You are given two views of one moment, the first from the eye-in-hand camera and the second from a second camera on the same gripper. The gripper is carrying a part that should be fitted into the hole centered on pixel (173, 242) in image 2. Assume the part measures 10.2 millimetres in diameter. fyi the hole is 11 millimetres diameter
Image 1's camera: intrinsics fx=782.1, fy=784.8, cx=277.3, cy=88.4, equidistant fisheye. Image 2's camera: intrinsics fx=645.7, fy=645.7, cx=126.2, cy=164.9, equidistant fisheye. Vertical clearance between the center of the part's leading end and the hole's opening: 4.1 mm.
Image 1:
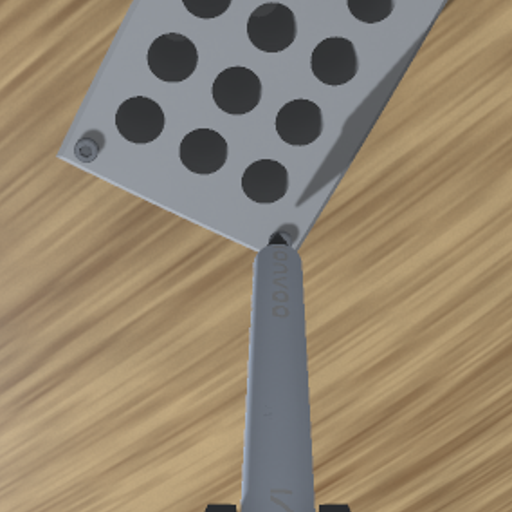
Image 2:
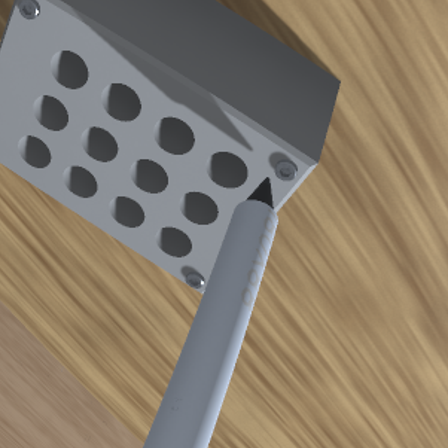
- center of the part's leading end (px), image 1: (277, 234)
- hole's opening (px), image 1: (139, 120)
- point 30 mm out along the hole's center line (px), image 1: (128, 171)
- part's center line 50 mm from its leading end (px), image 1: (277, 371)
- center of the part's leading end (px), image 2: (267, 178)
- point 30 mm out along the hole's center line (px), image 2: (132, 316)
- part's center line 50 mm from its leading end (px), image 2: (211, 347)
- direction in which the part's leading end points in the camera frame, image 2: [0.36, -0.61, 0.70]
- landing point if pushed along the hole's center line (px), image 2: (271, 169)
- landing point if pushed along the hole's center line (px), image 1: (276, 226)

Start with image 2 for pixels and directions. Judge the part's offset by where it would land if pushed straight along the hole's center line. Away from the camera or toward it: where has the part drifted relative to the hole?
Toward it

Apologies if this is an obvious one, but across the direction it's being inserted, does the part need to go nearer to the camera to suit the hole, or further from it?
further

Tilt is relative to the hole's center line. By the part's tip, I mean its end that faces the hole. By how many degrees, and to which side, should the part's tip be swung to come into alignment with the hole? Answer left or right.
4 degrees, right

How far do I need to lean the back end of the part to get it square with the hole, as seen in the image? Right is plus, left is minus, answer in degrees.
-4°

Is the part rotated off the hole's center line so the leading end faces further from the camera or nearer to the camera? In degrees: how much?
nearer, 4°

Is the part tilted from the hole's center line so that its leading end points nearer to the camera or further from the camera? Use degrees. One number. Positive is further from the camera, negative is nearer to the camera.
-4

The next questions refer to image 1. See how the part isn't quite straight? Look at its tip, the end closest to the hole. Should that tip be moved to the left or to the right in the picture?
Left
